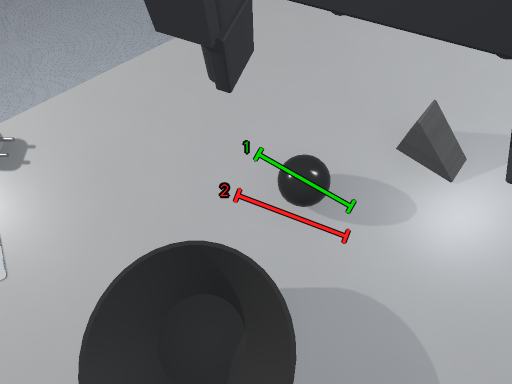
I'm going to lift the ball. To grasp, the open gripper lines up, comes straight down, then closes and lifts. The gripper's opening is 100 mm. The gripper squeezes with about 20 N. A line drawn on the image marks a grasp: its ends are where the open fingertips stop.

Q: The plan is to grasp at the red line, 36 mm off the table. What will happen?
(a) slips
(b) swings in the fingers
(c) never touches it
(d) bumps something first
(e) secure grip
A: c
